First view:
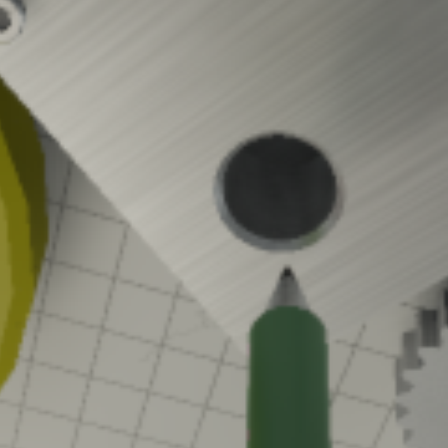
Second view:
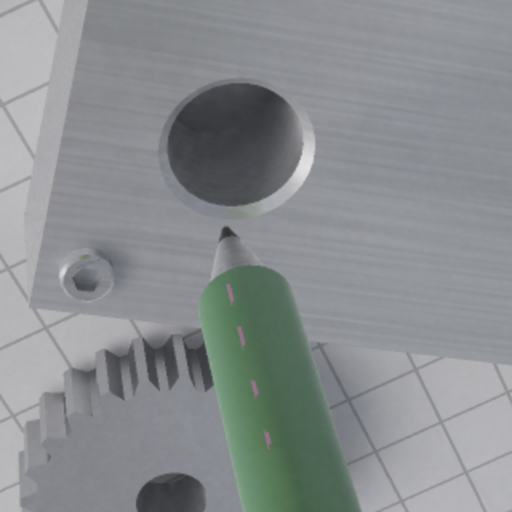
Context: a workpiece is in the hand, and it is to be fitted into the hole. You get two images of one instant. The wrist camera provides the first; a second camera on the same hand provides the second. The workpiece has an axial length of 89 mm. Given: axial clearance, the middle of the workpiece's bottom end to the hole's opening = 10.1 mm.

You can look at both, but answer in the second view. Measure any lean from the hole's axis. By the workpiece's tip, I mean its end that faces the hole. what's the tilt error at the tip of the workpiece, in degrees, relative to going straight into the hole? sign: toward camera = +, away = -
+2°

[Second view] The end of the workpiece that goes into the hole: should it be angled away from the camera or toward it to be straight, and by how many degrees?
Away from the camera, 2°

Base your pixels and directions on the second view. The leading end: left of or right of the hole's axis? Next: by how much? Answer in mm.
3 mm left

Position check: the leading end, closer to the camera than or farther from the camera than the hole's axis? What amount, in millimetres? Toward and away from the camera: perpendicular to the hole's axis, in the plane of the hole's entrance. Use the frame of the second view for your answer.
3 mm farther

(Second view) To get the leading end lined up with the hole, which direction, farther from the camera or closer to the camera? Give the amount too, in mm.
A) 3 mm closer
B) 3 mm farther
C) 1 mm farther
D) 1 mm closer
A
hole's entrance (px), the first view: x=279, y=194
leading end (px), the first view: x=287, y=269
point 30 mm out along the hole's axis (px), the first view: x=269, y=333
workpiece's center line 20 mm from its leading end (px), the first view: x=288, y=368
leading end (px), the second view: x=226, y=230
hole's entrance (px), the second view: x=237, y=150
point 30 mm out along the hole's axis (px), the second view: x=278, y=293
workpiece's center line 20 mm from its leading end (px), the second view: x=255, y=339
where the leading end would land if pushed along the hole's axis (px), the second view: x=214, y=184
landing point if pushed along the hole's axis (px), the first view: x=290, y=225

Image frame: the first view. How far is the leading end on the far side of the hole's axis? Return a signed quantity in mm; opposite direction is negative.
4

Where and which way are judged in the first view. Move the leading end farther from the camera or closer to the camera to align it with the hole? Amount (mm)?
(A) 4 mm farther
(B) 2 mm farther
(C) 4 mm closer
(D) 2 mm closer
C
